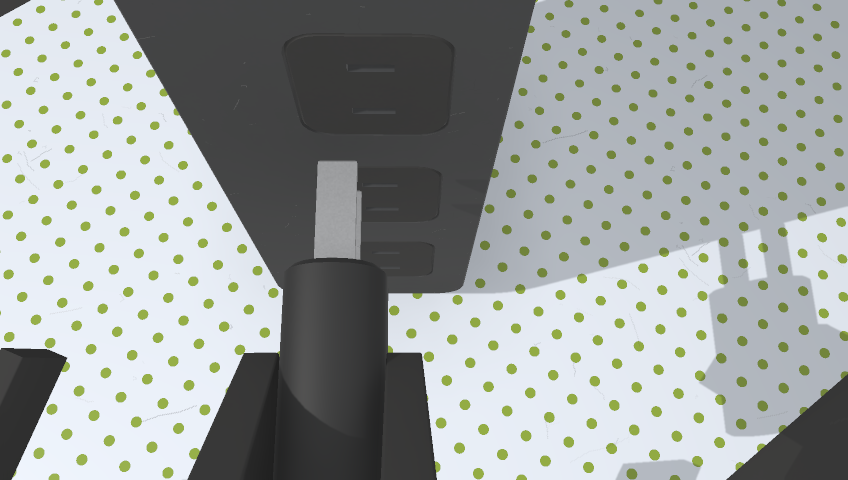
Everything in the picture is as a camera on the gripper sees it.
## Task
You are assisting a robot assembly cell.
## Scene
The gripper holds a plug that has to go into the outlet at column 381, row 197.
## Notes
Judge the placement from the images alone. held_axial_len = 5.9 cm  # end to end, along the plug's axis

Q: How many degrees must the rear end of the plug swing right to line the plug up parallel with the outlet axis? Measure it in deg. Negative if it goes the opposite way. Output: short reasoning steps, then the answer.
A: Tip at (341, 177)
30 mm back along its center line: (335, 352)
If it were straight, that would be at (335, 352)
The difference has a component of 0.1 px right
At about 6.39 px/mm, that's 0.1 / 6.39 = 0.0 mm
Its rear end leans asin(0.0 / 30) = 0° that way
Answer: 0
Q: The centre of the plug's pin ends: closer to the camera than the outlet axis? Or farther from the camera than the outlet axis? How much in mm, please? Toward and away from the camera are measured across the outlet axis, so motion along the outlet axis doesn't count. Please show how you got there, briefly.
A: Tip at (341, 177), outlet at (381, 197)
Gap along the axis ≈ 6.2 mm
Pushed straight in, it lands at (342, 143)
Its miss has a component of 52.0 px closer to the camera
Scale that way ≈ 2.16 px/mm
Offset = 52.0 / 2.16 = 24.1 mm
Answer: Closer, 24.1 mm
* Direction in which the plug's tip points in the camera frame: [-0.01, -0.95, 0.32]
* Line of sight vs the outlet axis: 68 deg
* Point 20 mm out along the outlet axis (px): (379, 293)
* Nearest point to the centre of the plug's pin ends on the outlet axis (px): (380, 226)
